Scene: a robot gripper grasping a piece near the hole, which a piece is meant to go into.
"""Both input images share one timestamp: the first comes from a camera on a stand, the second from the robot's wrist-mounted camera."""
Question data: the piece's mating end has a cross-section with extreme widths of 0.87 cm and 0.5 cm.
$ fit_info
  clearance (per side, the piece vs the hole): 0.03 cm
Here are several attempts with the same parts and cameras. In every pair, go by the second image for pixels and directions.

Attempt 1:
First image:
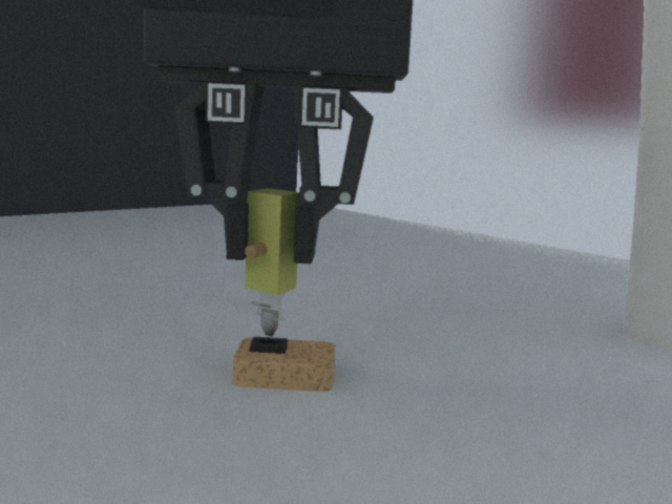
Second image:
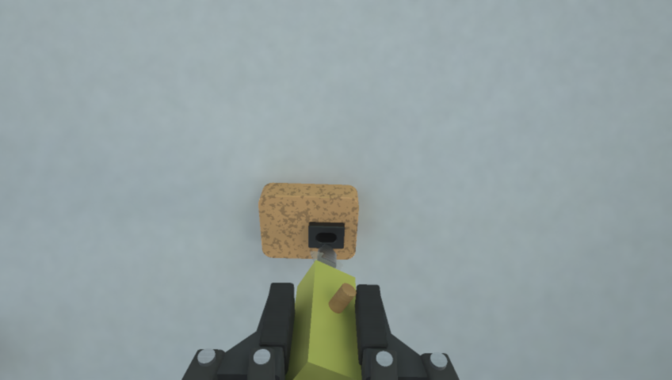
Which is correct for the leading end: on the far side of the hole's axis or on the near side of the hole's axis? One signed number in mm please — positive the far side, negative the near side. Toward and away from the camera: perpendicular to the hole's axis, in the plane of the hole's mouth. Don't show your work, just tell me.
3.8
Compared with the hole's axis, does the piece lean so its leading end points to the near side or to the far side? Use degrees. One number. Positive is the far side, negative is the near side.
2
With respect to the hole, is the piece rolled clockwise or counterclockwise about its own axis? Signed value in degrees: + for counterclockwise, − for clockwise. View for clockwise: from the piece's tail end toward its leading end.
-28
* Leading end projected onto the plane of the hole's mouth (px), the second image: x=327, y=244
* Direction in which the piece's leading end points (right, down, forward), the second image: [0.00, -0.48, 0.88]

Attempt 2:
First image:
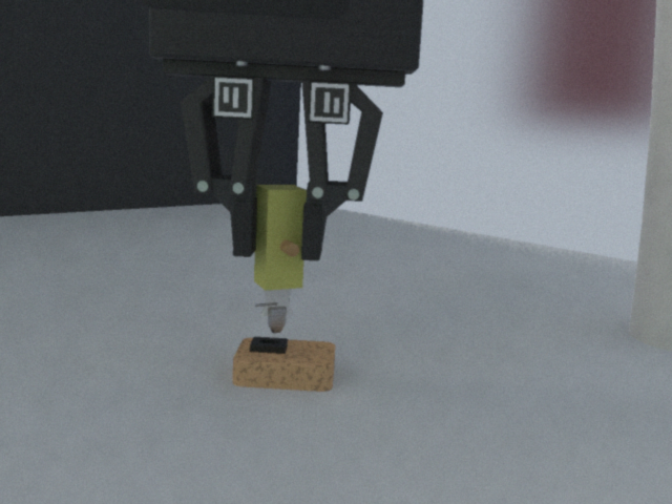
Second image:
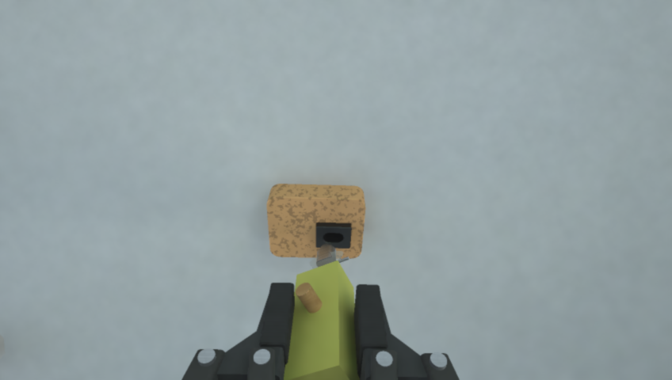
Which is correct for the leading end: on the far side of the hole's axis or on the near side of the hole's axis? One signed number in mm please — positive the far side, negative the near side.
0.8
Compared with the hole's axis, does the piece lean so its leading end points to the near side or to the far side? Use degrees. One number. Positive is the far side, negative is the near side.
2
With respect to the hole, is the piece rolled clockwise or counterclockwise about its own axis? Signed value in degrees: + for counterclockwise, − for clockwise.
26
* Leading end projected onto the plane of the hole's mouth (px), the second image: x=326, y=239
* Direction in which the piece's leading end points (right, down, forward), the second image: [0.00, -0.50, 0.87]

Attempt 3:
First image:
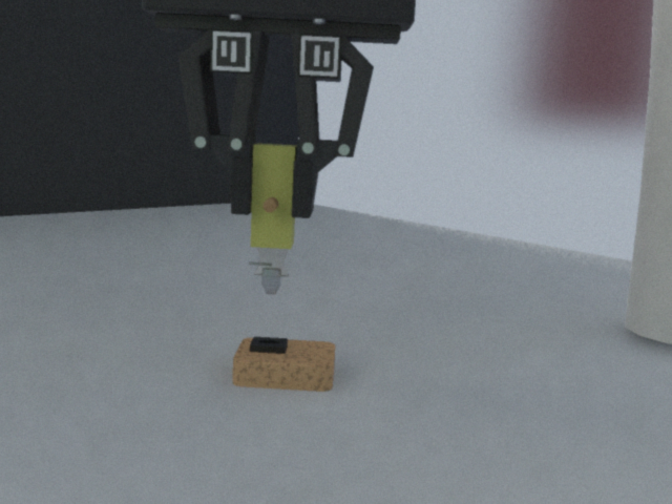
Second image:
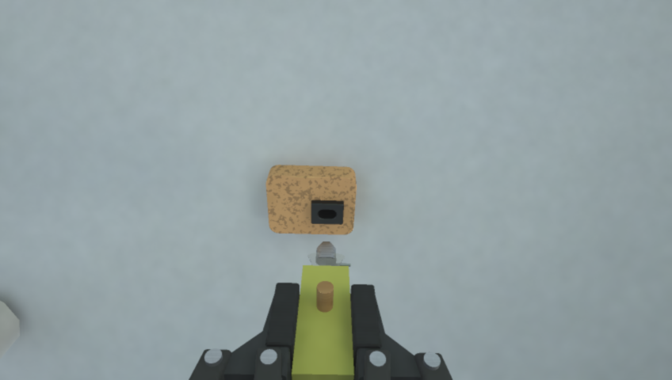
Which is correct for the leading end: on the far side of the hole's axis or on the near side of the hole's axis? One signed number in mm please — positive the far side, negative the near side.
0.0
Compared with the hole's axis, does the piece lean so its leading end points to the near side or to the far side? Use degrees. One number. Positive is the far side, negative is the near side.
0
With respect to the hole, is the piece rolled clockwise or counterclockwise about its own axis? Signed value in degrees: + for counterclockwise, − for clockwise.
0
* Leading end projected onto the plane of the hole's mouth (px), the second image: x=327, y=214
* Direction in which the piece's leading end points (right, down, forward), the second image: [0.00, -0.52, 0.85]

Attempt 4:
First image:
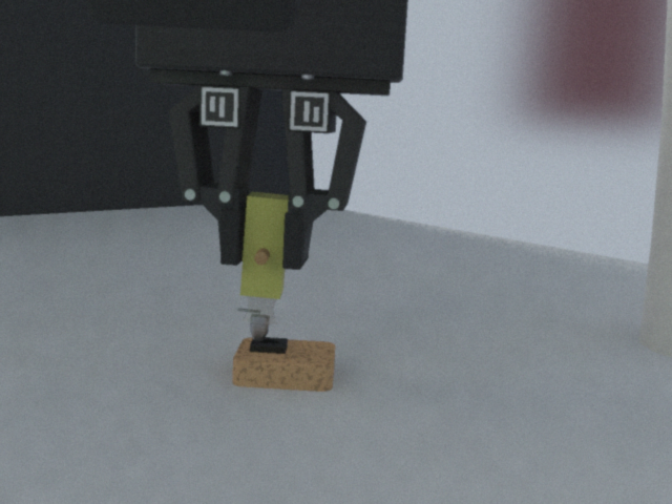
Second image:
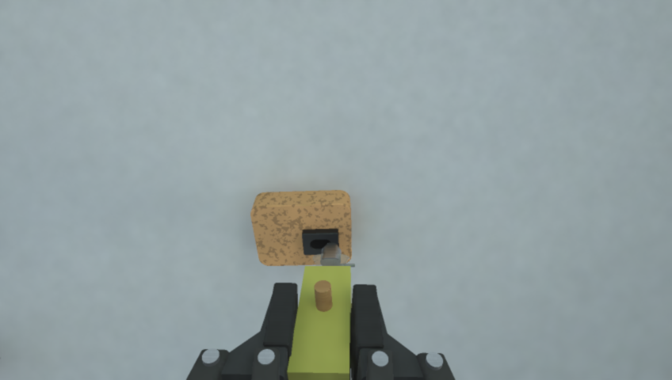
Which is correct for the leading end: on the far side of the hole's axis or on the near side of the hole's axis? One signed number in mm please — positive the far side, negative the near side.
-0.3
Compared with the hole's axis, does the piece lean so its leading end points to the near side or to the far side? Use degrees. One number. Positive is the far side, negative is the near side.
1
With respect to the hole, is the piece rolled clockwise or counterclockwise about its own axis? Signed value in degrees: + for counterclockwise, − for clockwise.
1
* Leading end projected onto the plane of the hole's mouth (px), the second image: x=331, y=244
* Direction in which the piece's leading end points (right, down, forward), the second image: [0.04, -0.51, 0.86]
